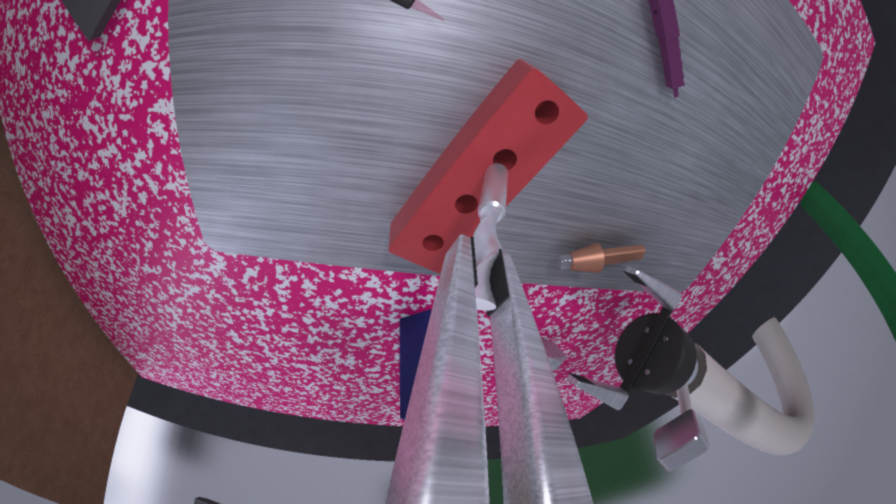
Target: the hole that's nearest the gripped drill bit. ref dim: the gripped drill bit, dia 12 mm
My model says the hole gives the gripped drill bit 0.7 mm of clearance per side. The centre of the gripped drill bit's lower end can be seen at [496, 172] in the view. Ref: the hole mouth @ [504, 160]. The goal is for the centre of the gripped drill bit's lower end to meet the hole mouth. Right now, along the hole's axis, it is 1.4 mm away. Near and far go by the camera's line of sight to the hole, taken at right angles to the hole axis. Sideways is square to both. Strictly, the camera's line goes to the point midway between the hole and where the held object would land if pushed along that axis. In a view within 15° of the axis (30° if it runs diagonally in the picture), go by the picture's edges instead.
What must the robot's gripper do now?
Tilt the gripped drill bit's tail end 12° to the right and 10° further from the camera, pivoting on its leading end. Shift the gripped drill bit 6.8 mm to the right and 4.3 mm nearer to the camera. Then guide it straight in.
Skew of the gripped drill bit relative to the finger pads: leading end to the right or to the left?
right
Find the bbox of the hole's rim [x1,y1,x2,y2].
[492, 149, 516, 170]
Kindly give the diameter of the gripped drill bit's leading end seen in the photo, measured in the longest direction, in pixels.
18
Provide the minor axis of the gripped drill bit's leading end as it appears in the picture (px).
16
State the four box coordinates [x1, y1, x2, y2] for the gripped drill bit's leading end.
[488, 164, 505, 180]
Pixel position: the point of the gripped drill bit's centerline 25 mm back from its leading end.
[493, 194]
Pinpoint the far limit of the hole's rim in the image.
[509, 169]
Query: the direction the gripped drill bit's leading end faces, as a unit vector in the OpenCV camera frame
[0.18, -0.62, 0.76]
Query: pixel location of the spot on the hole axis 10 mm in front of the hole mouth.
[509, 168]
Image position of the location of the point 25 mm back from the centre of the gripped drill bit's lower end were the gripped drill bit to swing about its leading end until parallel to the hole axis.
[507, 197]
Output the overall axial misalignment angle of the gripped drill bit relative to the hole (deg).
16
